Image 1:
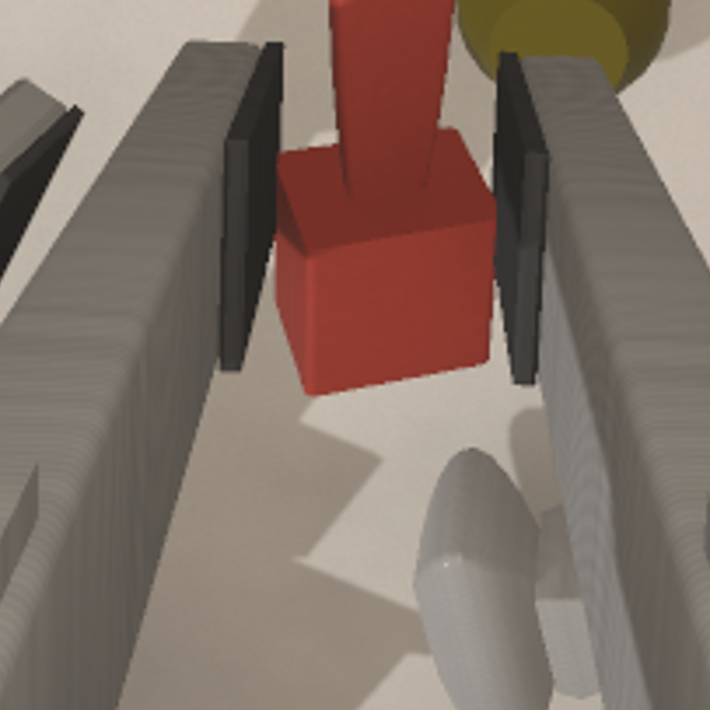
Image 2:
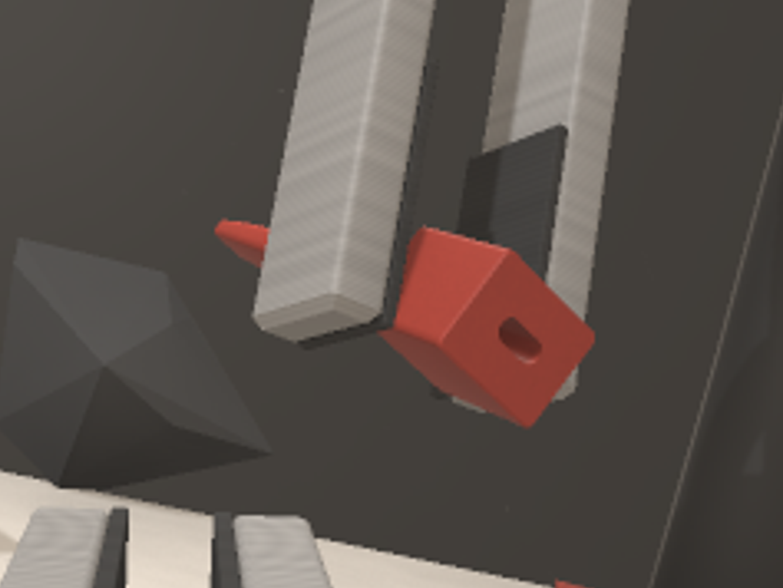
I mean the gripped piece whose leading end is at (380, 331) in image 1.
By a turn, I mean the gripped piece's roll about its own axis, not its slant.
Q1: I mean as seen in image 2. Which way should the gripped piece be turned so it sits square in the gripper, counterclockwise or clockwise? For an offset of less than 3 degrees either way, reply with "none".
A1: counterclockwise

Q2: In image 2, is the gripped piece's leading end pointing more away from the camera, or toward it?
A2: toward

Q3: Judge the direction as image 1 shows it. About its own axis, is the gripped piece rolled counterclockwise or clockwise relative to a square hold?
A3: counterclockwise

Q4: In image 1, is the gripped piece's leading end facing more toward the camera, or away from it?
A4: away
